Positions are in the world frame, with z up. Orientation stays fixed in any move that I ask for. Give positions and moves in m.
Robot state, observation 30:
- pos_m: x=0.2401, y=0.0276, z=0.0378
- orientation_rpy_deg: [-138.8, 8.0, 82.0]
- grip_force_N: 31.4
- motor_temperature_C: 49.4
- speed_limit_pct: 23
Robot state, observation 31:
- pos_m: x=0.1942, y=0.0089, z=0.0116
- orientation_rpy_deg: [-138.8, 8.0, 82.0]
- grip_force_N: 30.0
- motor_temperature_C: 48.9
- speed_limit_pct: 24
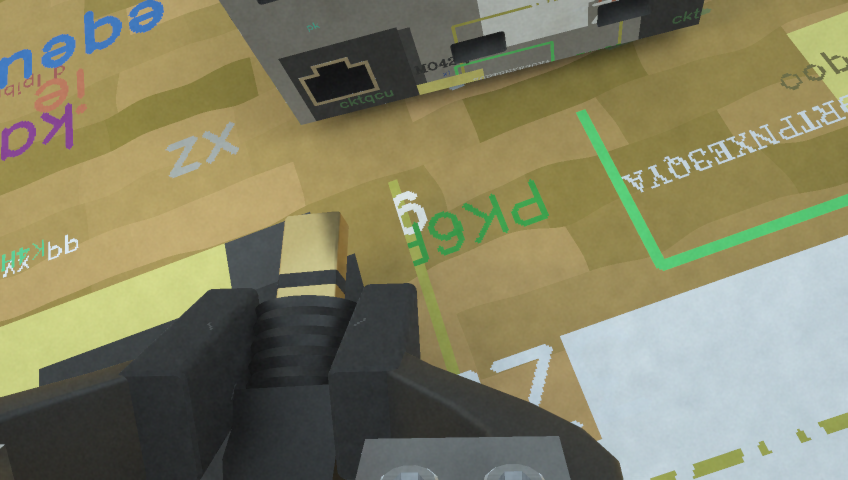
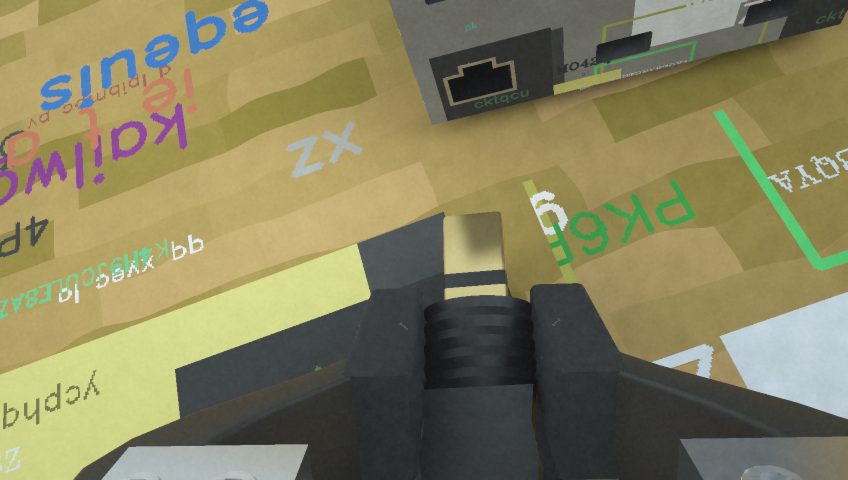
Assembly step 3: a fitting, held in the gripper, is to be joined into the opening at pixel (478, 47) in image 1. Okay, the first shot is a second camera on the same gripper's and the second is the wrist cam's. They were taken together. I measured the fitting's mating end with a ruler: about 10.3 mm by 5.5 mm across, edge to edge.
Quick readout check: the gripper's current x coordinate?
0.1942
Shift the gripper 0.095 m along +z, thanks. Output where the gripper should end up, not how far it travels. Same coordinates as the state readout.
x=0.1942, y=0.0089, z=0.1066
